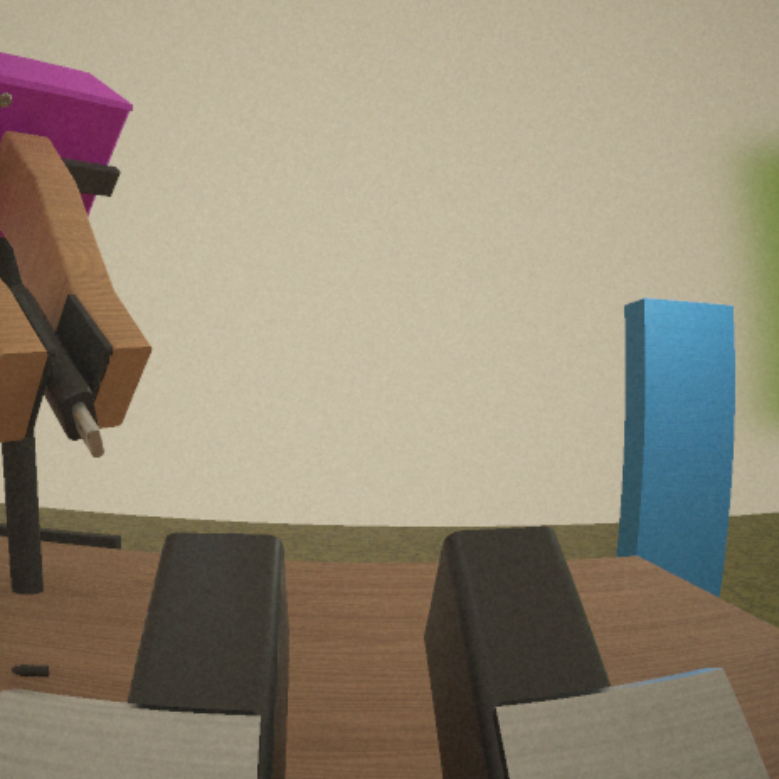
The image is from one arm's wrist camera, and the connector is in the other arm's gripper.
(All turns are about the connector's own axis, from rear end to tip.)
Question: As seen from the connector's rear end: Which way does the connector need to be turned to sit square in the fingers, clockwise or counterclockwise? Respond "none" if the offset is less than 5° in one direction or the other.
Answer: counterclockwise
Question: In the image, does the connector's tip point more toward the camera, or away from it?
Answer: toward
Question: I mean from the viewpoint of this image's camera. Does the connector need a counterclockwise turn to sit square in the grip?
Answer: no
